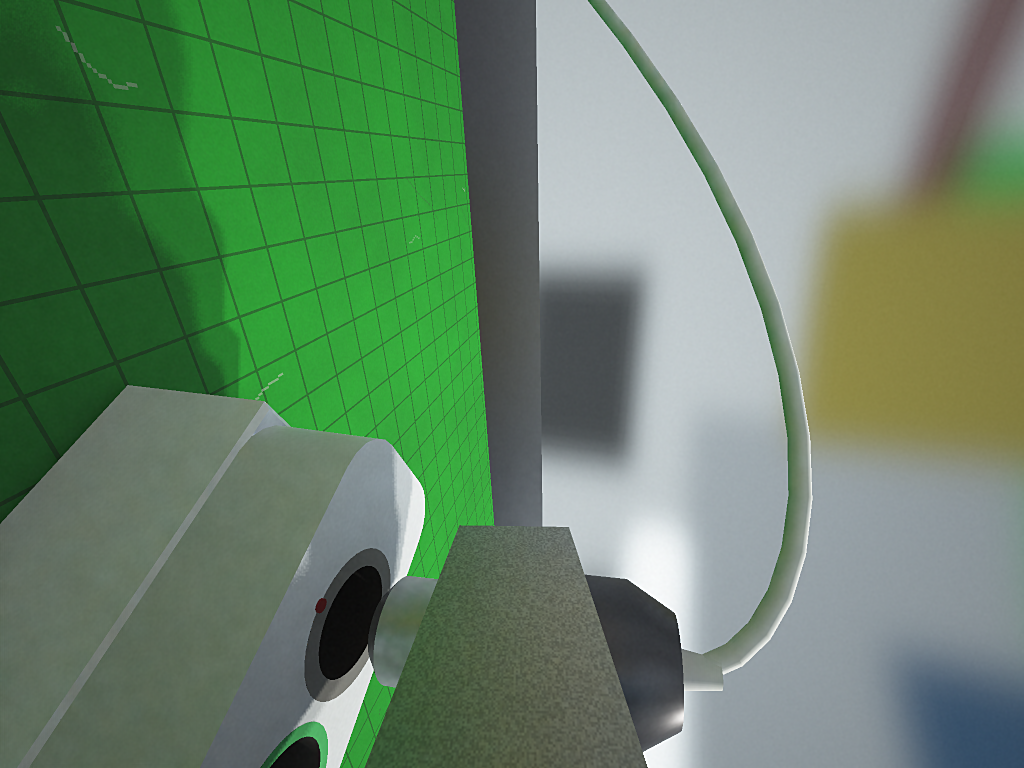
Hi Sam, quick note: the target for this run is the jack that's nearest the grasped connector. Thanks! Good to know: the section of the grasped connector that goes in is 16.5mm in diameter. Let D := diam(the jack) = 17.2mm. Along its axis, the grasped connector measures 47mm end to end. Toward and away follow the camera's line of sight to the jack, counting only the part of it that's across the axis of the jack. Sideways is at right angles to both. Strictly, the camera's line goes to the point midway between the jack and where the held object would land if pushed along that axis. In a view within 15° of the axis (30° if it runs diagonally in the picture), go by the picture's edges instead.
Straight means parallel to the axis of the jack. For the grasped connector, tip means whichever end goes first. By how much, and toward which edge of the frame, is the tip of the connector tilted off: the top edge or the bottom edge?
5° toward the bottom edge

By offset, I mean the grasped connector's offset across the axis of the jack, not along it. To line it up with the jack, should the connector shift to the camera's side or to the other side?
the camera's side
